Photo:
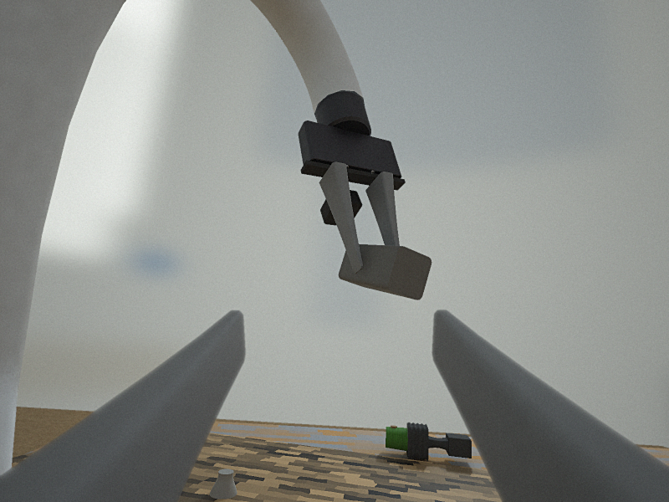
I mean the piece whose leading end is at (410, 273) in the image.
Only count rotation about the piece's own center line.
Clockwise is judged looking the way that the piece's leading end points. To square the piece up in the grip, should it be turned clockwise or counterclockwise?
clockwise
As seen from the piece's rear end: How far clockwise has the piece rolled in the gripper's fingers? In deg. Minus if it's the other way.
-15
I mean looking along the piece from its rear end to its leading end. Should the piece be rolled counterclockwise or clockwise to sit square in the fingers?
clockwise
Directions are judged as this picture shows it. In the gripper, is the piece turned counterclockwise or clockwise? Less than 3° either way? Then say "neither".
clockwise
